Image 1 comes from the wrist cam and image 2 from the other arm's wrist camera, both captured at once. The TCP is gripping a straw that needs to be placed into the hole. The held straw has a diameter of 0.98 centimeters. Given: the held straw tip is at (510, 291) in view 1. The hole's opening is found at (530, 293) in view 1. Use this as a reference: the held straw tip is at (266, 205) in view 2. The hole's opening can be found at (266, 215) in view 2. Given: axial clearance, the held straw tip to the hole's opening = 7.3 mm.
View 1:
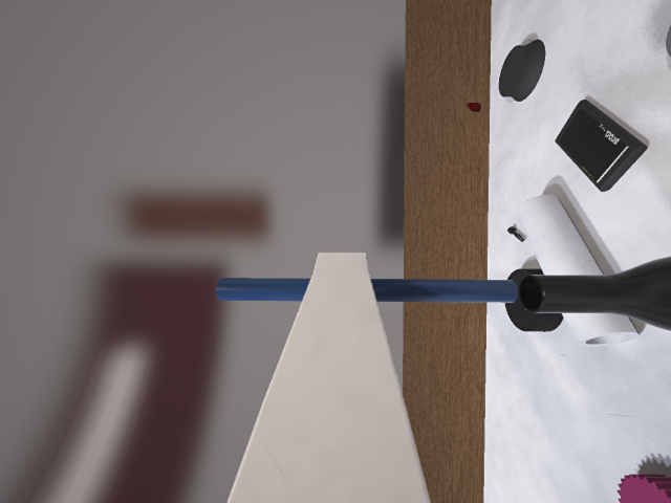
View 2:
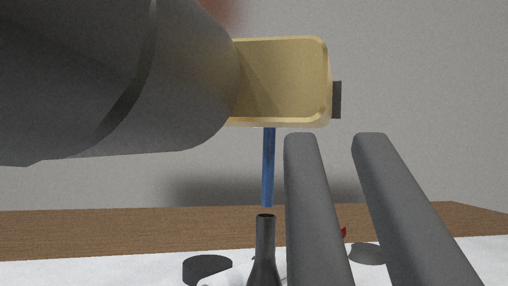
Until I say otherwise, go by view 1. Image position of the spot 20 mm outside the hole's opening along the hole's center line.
(483, 293)
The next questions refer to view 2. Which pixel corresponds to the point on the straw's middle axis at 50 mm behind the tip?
(269, 143)
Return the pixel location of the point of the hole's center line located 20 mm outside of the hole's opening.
(266, 190)
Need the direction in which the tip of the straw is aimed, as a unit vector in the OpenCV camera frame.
[-0.03, 1.00, 0.02]
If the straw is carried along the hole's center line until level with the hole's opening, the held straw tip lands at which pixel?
(266, 215)
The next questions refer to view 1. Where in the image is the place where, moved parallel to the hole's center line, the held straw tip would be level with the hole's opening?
(527, 291)
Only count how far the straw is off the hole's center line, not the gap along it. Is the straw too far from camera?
Yes
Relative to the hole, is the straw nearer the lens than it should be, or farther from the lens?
Farther
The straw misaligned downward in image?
No
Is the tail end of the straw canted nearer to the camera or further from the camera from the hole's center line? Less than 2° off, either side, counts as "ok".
ok
